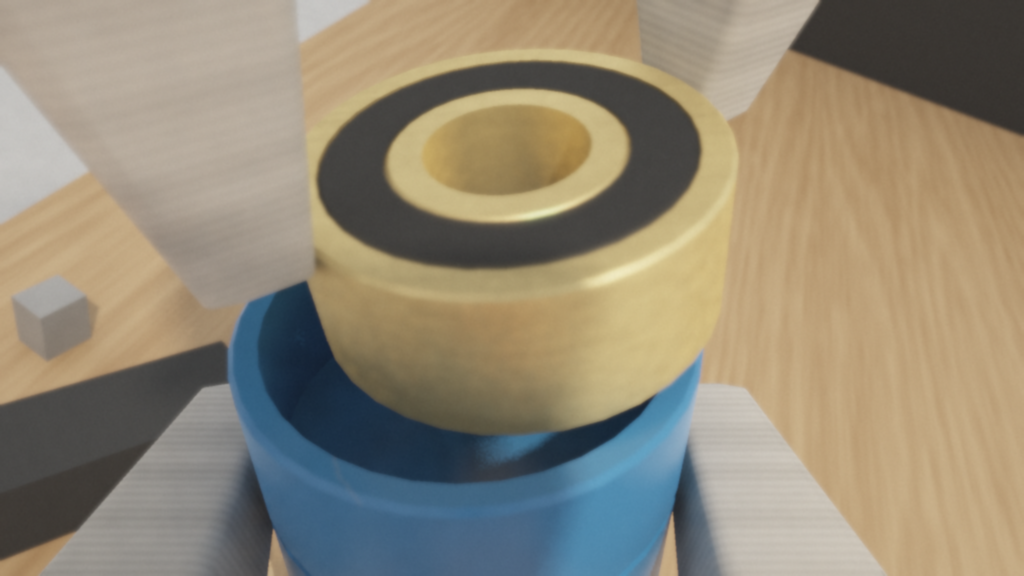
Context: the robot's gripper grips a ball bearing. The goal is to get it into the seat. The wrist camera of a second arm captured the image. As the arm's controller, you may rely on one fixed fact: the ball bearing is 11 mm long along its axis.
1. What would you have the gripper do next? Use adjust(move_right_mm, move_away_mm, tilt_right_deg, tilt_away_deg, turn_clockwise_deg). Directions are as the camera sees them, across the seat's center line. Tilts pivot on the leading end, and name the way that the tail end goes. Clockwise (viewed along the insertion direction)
adjust(-3.7, -2.4, 5, 3, 0)
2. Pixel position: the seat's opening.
(467, 317)
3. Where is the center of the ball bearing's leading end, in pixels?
(519, 277)
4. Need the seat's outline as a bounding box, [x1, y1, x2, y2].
[258, 207, 673, 482]
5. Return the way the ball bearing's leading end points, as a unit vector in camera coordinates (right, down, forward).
[0.08, 0.75, 0.66]
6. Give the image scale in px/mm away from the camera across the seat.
9.6
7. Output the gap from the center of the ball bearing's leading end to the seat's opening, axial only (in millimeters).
1.5 mm
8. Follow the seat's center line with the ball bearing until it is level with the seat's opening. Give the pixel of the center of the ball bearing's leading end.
(519, 294)
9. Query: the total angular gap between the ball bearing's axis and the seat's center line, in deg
6°
